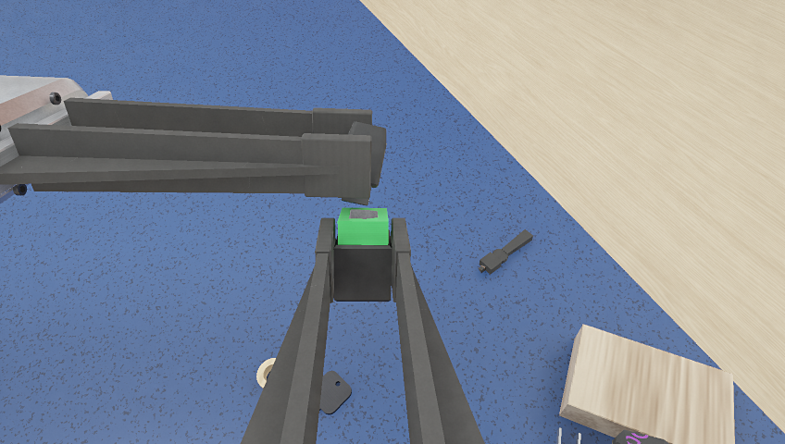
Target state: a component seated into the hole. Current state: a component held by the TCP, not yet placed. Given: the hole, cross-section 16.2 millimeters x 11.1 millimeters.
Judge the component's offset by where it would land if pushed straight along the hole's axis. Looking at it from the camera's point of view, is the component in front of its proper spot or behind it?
behind
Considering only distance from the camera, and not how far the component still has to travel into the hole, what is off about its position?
It is too far from the camera
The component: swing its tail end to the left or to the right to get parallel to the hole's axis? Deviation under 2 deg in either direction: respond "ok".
left
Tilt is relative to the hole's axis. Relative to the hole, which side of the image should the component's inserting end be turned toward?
Right
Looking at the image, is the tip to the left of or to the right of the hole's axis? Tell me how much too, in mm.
3.6 mm left
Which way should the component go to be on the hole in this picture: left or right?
right
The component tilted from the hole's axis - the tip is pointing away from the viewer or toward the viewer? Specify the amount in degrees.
12.4 deg toward
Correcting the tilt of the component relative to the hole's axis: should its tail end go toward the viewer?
yes
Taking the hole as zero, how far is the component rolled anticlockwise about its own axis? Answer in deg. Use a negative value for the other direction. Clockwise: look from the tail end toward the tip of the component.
0.8
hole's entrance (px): [363, 214]
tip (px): [354, 203]
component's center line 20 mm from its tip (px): [364, 154]
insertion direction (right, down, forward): [-0.02, 0.97, 0.24]
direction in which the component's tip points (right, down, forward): [-0.19, 0.98, 0.01]
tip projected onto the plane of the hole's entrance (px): [354, 212]
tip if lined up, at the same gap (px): [363, 205]
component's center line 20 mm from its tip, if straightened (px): [354, 153]
